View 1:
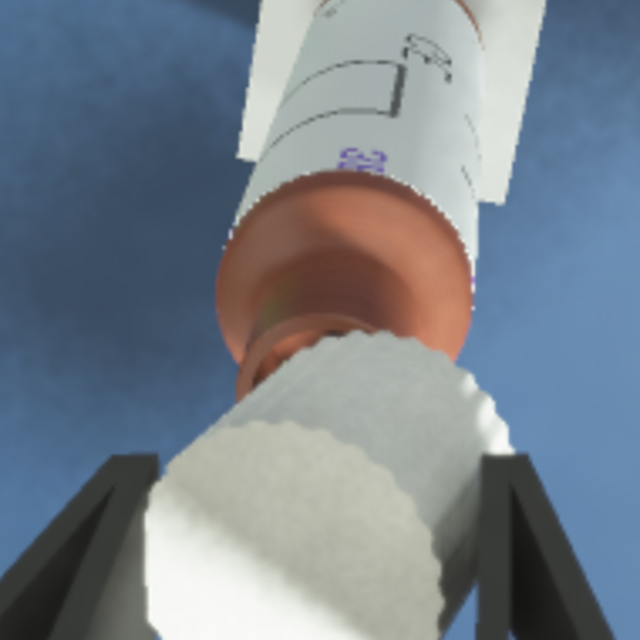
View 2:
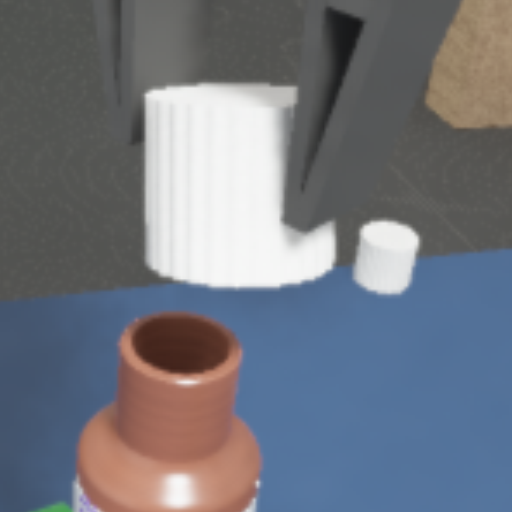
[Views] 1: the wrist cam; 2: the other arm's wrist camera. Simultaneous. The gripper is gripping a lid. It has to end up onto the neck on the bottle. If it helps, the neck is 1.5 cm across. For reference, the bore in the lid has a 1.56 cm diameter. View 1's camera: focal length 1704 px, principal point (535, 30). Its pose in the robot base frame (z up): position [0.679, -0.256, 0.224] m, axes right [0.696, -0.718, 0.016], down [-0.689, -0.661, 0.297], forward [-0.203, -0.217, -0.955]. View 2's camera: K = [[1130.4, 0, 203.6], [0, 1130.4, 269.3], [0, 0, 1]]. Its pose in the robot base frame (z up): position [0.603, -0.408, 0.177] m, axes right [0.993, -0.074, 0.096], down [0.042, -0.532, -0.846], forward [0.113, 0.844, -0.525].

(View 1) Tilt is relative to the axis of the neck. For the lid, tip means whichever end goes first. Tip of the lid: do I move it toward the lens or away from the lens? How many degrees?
Toward the lens, 6.5°
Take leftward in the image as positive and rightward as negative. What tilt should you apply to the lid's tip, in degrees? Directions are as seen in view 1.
16.0°
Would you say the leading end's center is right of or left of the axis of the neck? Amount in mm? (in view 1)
right, 5 mm
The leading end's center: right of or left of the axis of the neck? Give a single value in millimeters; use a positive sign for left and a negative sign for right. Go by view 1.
-5
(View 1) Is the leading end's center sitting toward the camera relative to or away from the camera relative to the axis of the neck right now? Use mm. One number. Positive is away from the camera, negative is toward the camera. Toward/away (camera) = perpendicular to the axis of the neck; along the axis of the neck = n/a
-3
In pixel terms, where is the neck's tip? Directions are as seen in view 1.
(324, 395)
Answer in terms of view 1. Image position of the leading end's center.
(380, 466)
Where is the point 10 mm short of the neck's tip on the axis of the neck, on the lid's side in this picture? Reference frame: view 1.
(311, 459)
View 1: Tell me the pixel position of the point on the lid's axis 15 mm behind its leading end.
(308, 552)
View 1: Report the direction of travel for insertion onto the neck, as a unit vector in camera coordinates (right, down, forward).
[-0.02, -0.30, 0.95]
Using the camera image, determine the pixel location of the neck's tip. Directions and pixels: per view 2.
(181, 344)
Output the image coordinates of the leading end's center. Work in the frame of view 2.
(239, 260)
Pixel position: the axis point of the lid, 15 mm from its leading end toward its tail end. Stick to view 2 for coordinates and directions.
(241, 130)
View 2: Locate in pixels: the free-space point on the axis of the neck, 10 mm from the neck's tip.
(188, 275)
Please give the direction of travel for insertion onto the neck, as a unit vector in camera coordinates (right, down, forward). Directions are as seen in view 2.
[-0.10, 0.85, 0.52]
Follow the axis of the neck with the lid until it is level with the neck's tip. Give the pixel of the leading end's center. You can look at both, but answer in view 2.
(226, 359)
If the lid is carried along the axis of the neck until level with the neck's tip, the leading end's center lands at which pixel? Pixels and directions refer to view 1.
(392, 375)
